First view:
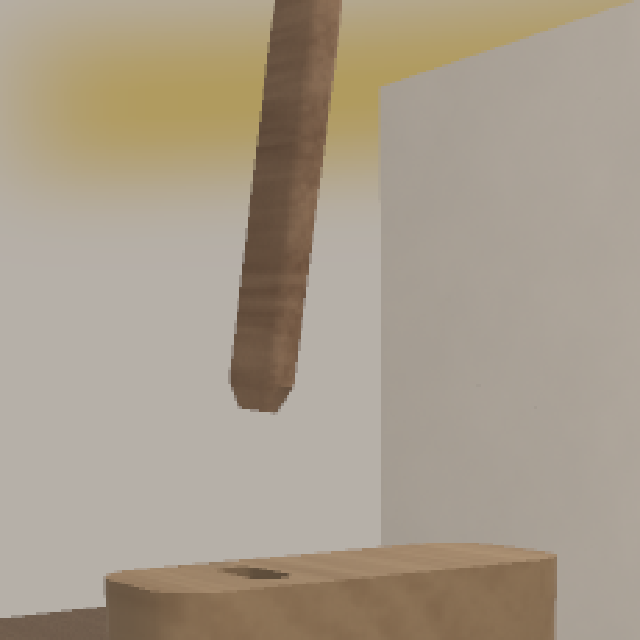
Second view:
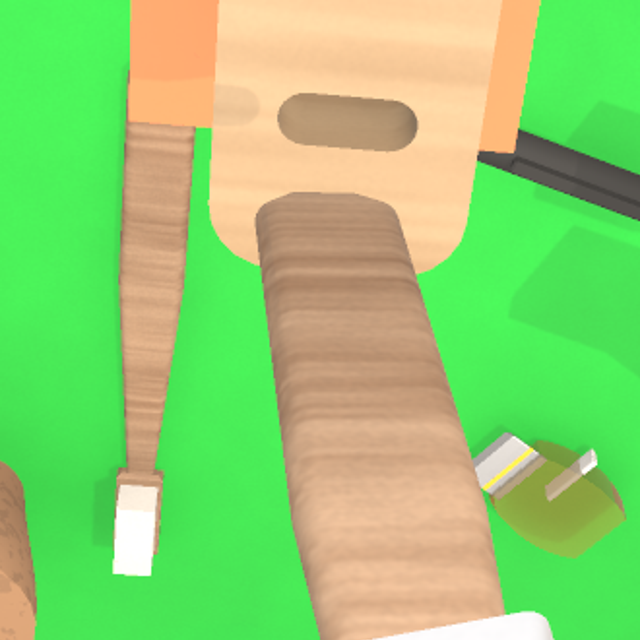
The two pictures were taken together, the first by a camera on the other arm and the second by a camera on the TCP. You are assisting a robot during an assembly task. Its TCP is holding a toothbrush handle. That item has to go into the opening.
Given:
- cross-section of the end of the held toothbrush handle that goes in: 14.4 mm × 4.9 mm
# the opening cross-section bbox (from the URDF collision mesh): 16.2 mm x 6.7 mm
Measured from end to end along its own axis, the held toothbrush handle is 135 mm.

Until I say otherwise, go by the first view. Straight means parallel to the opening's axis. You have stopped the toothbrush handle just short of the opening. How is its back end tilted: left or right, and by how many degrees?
Right, 8°
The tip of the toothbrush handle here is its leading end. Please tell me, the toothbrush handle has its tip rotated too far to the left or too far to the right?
Too far to the left.
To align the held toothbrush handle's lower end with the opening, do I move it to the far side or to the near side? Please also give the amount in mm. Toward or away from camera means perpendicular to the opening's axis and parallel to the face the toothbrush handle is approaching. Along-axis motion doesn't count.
4.1 mm to the near side
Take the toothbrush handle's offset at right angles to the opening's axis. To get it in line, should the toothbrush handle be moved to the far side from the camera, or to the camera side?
To the camera side, 4.1 mm.
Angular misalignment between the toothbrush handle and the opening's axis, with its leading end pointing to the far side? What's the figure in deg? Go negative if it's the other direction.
1
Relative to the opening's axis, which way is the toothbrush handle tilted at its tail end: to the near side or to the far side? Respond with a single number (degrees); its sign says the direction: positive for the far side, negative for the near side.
-1
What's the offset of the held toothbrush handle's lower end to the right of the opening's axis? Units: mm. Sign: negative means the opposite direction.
1.2
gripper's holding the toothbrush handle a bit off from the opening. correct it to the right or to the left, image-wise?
to the left
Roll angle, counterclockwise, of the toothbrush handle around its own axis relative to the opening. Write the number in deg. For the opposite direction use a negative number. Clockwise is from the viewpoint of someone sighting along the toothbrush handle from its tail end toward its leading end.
1
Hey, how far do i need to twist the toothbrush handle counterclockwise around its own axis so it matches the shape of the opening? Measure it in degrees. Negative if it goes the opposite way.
-1
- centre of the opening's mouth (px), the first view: (252, 572)
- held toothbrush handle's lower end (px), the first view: (257, 410)
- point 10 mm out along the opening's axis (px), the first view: (251, 506)
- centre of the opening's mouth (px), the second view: (347, 122)
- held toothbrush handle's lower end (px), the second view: (323, 205)
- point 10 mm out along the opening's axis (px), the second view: (348, 165)
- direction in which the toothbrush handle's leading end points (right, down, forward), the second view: [-0.13, -0.50, 0.86]
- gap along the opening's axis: 24.1 mm
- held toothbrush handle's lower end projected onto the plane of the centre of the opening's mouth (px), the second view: (324, 96)
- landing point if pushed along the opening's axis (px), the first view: (260, 569)
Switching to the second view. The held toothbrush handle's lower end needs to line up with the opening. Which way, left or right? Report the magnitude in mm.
2.7 mm right
